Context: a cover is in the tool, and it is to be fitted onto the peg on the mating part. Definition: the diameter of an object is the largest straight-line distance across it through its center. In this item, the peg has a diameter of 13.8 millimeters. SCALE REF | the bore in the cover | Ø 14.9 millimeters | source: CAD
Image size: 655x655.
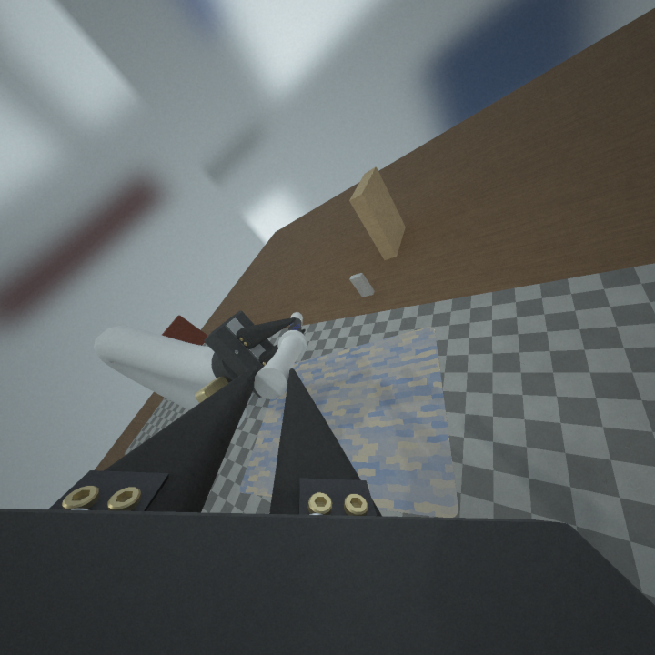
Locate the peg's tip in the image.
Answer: [294, 330]
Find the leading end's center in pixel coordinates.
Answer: [293, 343]
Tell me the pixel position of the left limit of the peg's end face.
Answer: [288, 330]
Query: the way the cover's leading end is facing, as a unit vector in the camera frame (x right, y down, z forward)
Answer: [0.02, -0.20, 0.98]
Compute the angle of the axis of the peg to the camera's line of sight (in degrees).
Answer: 12°
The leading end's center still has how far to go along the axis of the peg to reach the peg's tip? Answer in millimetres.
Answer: Unclear when looking along the axis: about 21 to 49 mm. A side view would help.
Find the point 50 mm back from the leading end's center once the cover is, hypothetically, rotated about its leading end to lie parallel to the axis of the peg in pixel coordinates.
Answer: [290, 362]
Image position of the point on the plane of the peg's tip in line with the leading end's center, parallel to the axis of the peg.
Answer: [295, 332]
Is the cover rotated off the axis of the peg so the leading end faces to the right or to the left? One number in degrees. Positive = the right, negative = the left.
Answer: 7
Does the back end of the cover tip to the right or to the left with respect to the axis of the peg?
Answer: left
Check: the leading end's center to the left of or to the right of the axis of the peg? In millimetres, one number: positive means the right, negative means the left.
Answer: 0.4
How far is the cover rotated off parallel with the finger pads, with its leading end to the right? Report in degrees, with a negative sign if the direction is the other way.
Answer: 7
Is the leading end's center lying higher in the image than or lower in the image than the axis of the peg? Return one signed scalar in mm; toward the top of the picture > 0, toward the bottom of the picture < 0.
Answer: -1.9
